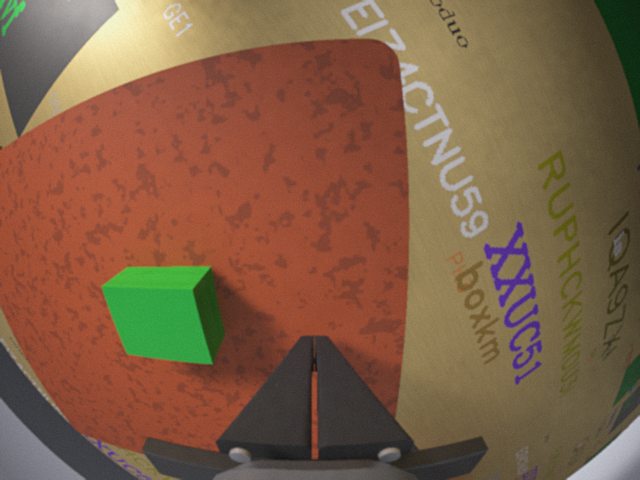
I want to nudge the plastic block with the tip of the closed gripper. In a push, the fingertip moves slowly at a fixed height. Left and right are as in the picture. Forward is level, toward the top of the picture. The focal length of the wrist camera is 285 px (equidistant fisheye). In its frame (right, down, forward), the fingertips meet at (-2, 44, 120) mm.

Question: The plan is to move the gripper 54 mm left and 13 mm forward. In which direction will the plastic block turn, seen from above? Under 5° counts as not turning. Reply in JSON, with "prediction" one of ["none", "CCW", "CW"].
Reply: {"prediction": "none"}

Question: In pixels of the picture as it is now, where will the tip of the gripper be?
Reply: (194, 312)

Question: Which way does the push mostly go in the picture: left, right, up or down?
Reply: left
